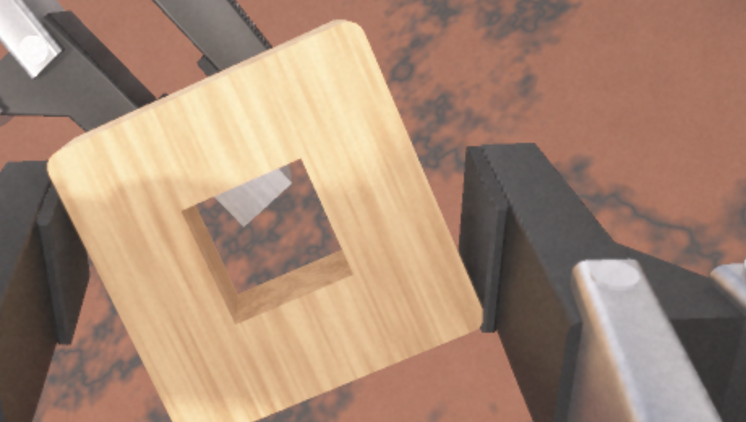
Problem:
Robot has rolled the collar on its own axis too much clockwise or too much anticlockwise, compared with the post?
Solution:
clockwise
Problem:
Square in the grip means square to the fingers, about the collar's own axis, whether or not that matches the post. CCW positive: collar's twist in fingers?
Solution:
+22°
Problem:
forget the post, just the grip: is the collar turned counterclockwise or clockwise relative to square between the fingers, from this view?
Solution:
counterclockwise
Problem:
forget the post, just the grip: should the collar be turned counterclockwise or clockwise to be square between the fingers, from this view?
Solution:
clockwise
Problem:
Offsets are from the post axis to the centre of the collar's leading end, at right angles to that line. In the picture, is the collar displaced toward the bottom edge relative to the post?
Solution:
Yes
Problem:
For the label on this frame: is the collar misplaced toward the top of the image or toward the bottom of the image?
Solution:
Bottom
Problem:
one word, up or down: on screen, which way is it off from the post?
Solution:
down
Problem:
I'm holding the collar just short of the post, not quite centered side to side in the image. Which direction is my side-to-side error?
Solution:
Rightward.
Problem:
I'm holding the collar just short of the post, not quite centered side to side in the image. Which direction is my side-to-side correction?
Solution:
Leftward.
